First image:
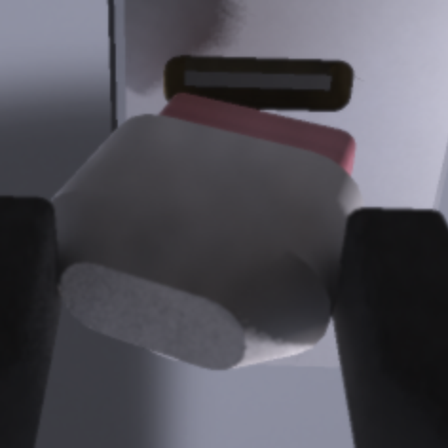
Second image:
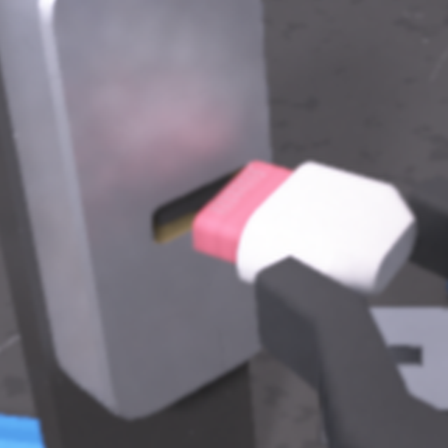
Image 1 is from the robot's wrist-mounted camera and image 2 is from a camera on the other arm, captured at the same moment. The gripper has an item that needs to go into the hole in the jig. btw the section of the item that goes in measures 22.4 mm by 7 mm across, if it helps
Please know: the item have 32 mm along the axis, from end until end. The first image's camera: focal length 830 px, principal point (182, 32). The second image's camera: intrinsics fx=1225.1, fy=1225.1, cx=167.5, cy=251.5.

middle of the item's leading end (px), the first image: (259, 135)
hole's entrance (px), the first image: (258, 84)
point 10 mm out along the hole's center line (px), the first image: (262, 134)
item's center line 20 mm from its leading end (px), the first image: (198, 236)
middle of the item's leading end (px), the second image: (226, 204)
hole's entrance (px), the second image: (203, 204)
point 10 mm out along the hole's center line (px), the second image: (239, 224)
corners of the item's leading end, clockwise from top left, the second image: (192, 219), (257, 157), (256, 190), (193, 253)
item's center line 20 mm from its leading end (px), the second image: (330, 237)
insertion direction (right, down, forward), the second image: [-0.60, -0.37, 0.71]
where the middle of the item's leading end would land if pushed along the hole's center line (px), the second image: (202, 191)
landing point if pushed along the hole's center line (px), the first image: (256, 102)
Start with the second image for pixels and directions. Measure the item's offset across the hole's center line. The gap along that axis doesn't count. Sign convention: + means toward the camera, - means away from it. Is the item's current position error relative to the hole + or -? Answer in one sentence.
The error is +.
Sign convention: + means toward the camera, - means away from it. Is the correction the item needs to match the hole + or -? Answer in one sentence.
The correction is -.
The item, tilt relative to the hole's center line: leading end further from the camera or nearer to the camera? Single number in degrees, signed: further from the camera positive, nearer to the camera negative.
-19
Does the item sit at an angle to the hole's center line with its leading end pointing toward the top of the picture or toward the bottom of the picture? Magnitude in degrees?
10° down
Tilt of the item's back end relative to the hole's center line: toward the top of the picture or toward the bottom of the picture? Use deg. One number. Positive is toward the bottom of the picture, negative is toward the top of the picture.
-10
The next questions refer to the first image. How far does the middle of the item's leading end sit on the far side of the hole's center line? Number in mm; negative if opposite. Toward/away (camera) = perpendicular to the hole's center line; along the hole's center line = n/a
+2.7
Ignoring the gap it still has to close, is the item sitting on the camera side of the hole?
No
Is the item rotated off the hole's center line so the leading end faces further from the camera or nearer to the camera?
further
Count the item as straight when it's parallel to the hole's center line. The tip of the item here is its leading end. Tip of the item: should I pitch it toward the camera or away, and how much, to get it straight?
Toward, 9°
